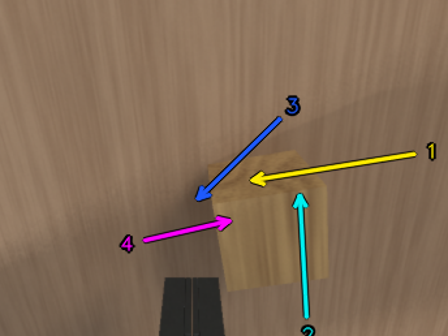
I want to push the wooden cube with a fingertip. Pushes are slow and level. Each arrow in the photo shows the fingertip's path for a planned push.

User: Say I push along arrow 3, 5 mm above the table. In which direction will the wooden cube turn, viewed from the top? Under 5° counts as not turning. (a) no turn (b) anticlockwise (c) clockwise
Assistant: b
